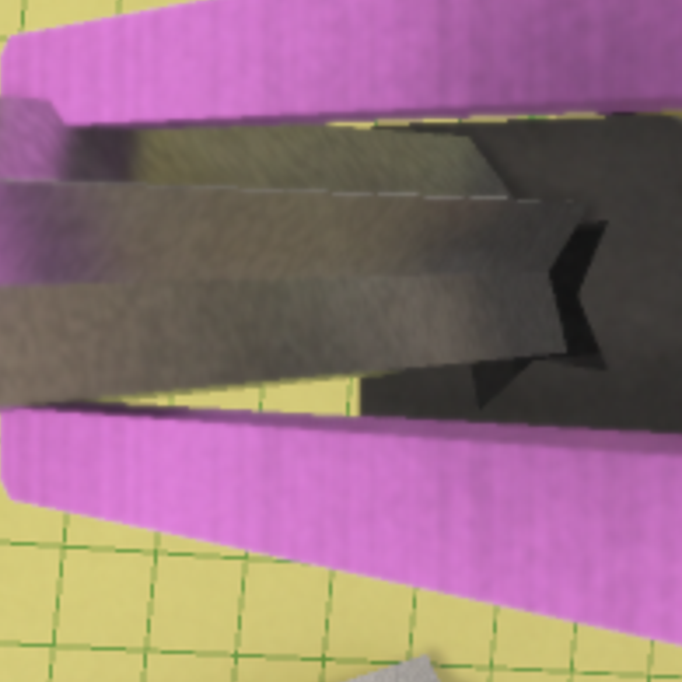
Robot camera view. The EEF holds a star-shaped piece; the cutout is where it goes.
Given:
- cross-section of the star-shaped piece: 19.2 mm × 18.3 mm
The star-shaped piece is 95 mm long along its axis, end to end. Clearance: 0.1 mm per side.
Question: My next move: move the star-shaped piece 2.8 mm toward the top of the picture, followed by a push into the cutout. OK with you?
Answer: Not yet. That move goes the wrong way. Twist the star-shaped piece 9 deg anticlockwise, as seen from its back end. Shift the star-shaped piece 2.8 mm toward the bottom of the picture. Then guide it straight in.
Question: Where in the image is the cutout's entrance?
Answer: [514, 294]
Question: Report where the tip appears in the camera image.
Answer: [485, 260]
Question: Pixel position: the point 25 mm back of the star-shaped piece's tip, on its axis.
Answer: [326, 262]
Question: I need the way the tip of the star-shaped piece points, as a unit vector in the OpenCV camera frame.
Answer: [0.58, 0.00, 0.81]
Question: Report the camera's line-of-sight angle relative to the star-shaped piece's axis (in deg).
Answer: 26 deg
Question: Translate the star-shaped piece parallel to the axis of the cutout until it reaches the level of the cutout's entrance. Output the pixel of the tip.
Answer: [513, 259]
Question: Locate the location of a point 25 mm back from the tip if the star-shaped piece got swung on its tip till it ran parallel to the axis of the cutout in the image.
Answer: [321, 263]
